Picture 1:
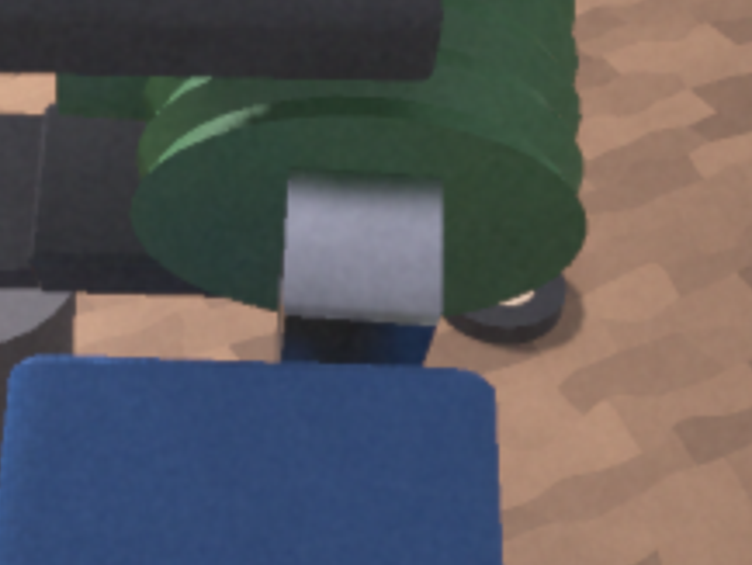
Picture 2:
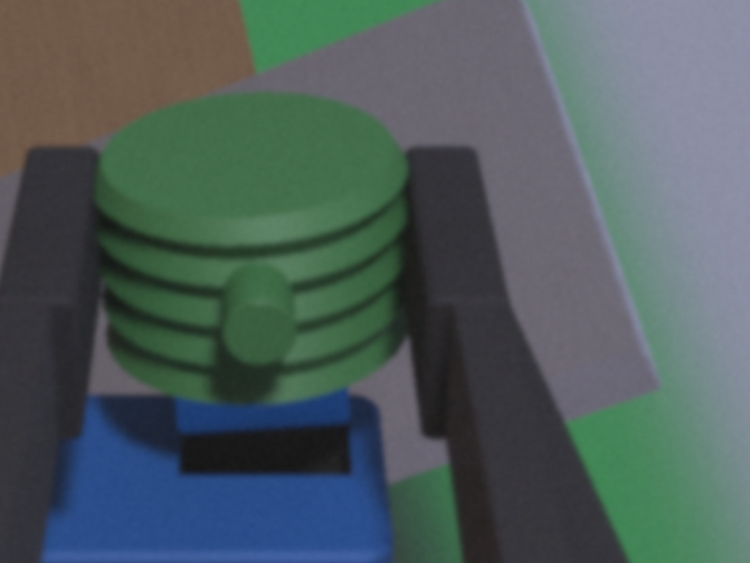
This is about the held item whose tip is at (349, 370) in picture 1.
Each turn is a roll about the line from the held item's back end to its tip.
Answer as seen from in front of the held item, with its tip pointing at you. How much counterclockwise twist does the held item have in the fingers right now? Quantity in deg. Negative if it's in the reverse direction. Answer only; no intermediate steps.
-2
